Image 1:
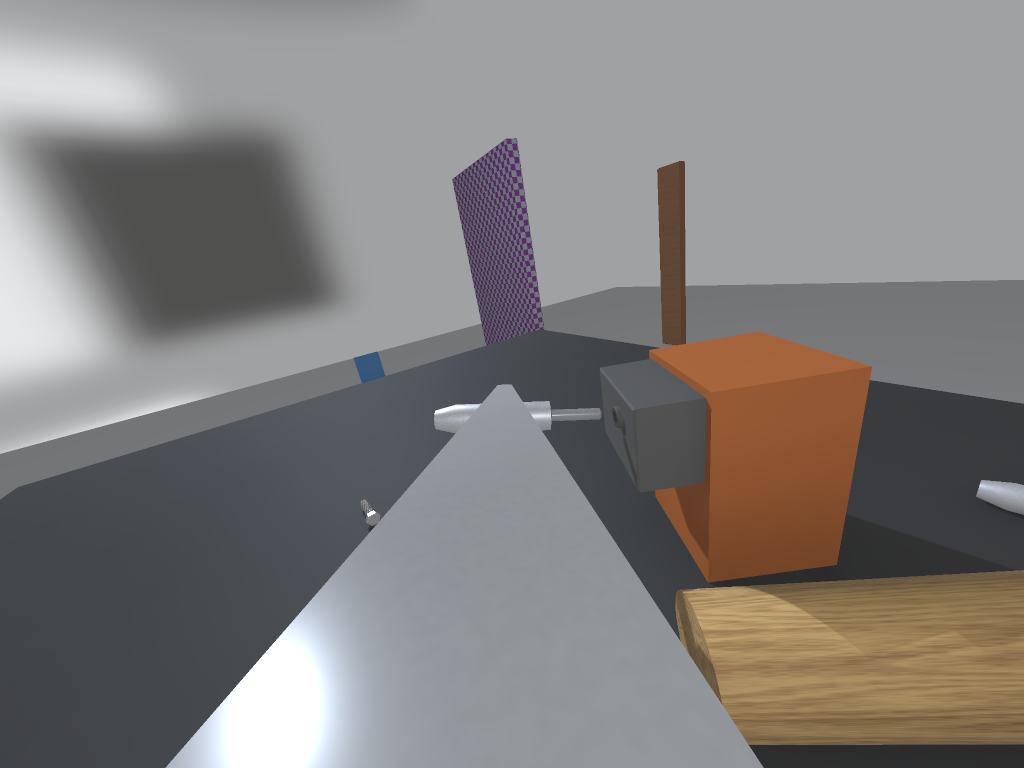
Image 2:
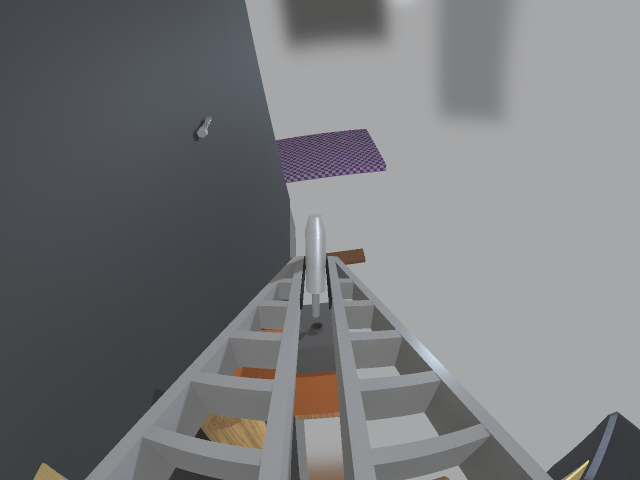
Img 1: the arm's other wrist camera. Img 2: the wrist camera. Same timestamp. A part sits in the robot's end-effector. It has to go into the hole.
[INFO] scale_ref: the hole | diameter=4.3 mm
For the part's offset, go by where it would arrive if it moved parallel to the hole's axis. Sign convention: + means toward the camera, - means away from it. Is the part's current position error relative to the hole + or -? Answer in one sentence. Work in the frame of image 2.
The error is -.
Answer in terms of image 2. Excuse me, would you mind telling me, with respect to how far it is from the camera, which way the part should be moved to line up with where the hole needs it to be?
Nearer the camera
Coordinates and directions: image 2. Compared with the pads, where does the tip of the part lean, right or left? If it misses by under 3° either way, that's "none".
none
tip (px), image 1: (600, 413)
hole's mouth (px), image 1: (615, 417)
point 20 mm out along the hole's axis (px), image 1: (556, 426)
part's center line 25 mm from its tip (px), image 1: (529, 416)
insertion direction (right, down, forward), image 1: [0.99, -0.17, -0.05]
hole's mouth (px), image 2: (316, 326)
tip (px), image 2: (315, 316)
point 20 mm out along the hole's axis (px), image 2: (311, 296)
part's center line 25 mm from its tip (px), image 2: (315, 277)
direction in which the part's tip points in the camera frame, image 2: [-0.01, 0.94, 0.34]
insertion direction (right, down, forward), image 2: [0.13, 0.93, 0.34]
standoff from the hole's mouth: 4 mm
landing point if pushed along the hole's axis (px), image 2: (316, 321)
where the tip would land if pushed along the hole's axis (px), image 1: (611, 411)
